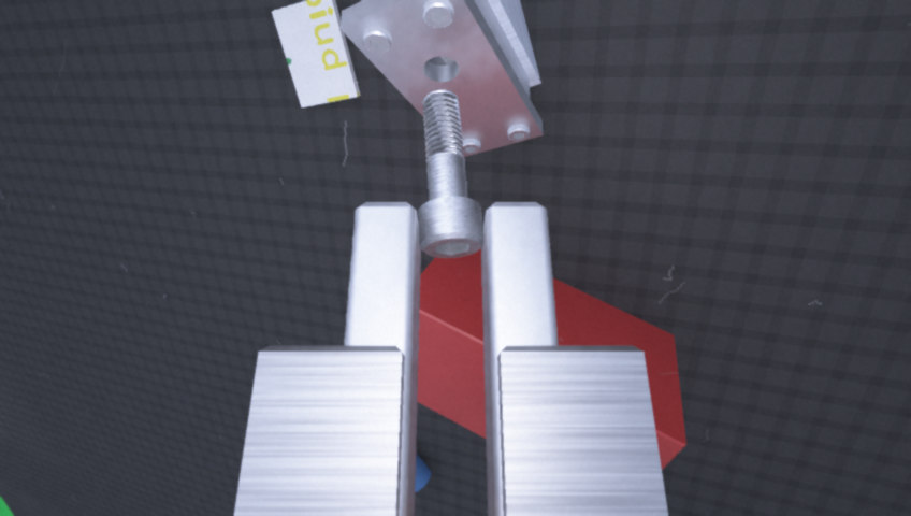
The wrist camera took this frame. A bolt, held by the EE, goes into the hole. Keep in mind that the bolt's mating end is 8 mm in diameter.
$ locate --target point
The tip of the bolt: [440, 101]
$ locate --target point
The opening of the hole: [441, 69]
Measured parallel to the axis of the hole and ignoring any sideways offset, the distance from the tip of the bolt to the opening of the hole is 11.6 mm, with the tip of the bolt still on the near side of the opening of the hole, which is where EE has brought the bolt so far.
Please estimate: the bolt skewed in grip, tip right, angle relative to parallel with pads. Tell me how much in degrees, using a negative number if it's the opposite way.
-4

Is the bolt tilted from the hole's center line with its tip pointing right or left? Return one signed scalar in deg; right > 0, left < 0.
-4

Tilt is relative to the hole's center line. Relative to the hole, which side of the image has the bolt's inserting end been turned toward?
Left

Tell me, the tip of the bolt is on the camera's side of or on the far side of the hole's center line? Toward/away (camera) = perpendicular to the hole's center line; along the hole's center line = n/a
camera's side

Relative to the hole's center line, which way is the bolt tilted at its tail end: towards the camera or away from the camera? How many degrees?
0 deg

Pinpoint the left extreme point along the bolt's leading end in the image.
[422, 101]

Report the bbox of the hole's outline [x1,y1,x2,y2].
[423, 56, 459, 81]

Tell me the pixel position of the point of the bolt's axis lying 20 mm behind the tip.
[447, 182]

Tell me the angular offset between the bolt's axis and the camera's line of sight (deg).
52

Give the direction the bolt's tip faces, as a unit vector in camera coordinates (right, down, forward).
[-0.08, -0.93, 0.35]

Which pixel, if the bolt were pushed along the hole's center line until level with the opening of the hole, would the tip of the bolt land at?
[440, 58]

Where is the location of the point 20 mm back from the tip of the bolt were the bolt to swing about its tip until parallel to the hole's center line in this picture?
[439, 183]

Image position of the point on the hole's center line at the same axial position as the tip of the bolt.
[440, 111]

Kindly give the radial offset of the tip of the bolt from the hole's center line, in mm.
3.6
